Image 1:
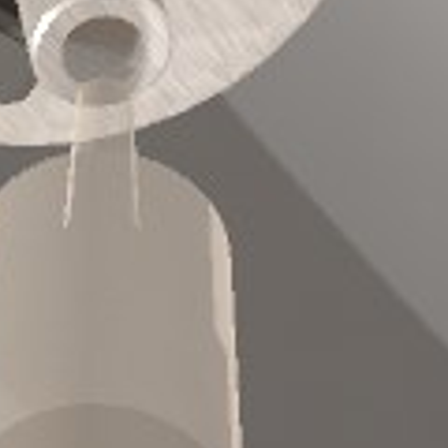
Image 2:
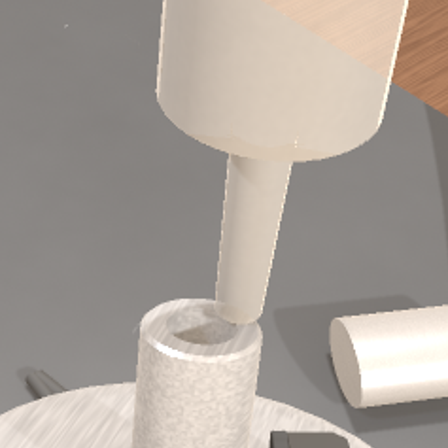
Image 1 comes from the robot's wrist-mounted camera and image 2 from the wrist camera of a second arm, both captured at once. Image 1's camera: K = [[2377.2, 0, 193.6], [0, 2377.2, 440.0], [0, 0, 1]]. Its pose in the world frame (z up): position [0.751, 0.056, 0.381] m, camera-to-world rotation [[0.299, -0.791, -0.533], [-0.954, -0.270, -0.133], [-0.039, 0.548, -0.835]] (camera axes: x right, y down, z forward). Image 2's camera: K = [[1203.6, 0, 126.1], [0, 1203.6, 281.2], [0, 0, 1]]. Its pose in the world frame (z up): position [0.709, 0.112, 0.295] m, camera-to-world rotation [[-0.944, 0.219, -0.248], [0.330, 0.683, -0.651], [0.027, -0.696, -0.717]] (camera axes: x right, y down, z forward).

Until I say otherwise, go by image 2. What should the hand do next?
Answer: Swing the held syringe's back end 13 degrees to the far side, pivoting on its tip. Move the held syringe 3.1 mm left and 3.0 mm to the near side. Then guide it straight in.
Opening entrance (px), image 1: x=103, y=51
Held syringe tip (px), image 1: x=104, y=102
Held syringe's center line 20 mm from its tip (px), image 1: x=101, y=243
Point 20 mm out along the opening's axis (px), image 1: x=148, y=219
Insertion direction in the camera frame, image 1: [-0.19, -0.70, 0.69]
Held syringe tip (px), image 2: x=238, y=308
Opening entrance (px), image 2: x=201, y=326
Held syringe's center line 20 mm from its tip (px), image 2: x=265, y=123
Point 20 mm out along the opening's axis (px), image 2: x=223, y=114
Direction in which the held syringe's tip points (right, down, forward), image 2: [-0.05, 0.76, 0.65]
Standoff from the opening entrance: 0.6 mm
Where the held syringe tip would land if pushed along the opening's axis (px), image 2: x=237, y=313
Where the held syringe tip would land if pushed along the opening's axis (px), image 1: x=103, y=97
